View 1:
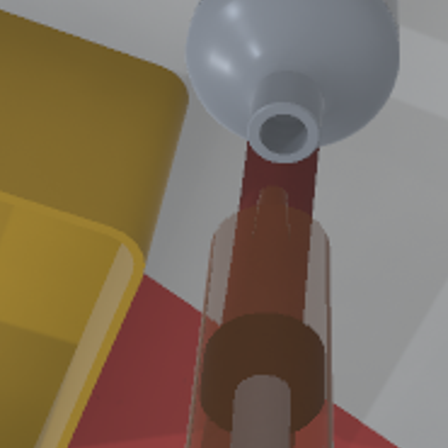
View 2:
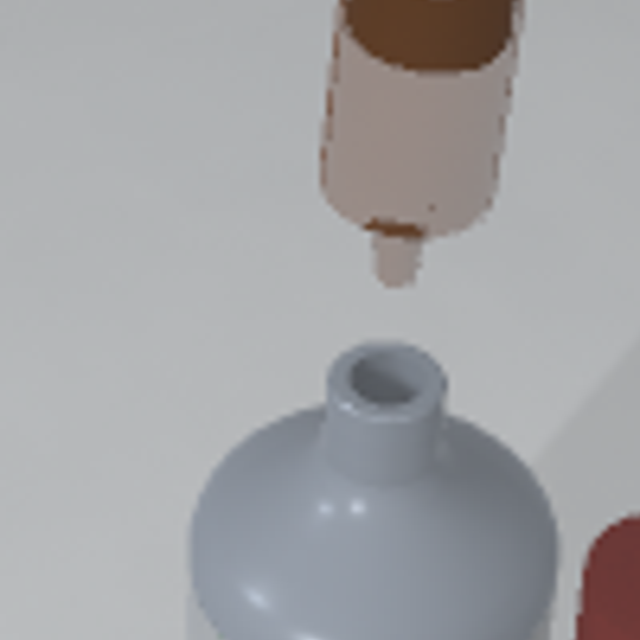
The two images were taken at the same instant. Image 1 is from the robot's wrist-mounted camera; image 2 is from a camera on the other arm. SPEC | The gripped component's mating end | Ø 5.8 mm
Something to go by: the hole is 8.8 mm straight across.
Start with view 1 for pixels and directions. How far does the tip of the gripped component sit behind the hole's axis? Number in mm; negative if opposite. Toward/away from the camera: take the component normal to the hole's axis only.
0.7

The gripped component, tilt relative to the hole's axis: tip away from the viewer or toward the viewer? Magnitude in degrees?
1 degree toward

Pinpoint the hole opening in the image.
x=283, y=134

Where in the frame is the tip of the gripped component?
x=273, y=196

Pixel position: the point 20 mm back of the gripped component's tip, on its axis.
x=268, y=289

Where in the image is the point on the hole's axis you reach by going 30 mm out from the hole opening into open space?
x=269, y=256

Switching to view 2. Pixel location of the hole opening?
x=387, y=378

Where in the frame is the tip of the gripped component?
x=394, y=274

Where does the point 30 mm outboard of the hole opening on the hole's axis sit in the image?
x=403, y=163

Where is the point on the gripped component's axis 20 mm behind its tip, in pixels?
x=414, y=123

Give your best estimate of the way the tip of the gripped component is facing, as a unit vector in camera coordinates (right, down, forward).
[-0.13, 0.84, 0.53]

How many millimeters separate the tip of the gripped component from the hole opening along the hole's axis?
15.7 mm

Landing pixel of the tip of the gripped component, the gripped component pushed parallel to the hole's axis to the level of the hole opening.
x=386, y=383

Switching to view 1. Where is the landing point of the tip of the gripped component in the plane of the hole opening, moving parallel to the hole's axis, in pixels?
x=280, y=137
